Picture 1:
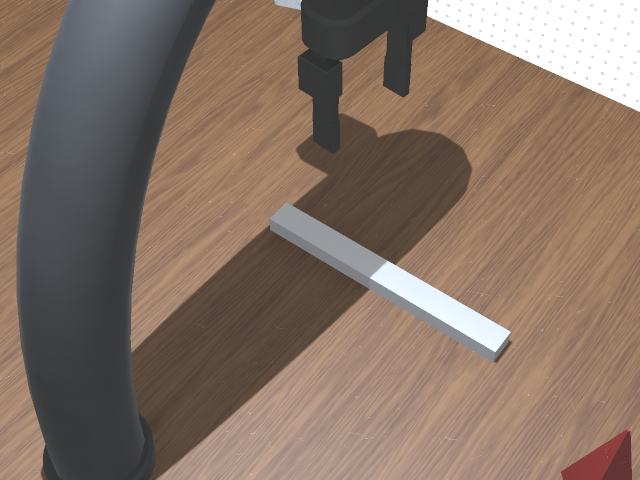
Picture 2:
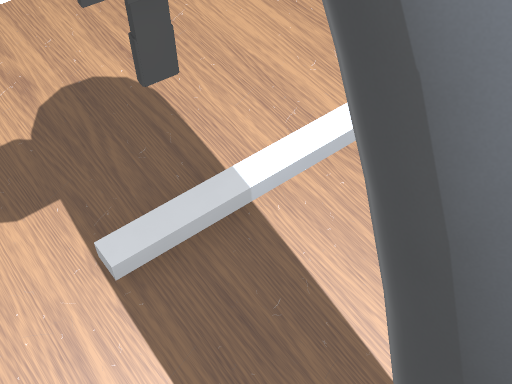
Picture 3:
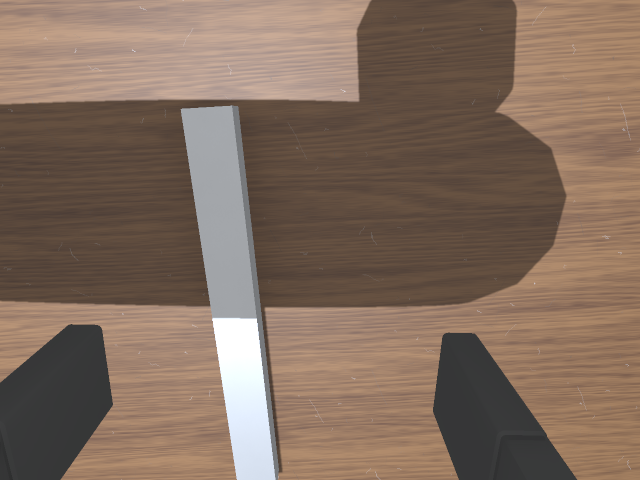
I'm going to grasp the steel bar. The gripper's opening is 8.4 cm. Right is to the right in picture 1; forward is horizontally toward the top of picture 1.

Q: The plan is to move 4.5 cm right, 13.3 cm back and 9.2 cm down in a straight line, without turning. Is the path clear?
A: Yes
